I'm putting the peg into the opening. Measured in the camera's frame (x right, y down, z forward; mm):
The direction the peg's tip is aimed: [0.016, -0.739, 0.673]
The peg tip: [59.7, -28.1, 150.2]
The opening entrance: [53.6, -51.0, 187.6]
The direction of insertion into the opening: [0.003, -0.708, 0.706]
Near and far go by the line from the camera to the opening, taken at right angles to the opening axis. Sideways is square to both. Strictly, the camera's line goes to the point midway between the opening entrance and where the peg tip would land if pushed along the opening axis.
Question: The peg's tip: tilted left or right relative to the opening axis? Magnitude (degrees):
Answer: right, 2°
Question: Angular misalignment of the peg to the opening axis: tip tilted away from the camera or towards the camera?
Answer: towards
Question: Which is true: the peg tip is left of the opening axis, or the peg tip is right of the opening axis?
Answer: right
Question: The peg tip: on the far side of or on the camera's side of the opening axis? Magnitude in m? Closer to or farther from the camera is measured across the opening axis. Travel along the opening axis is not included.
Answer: camera's side, 0.0056 m
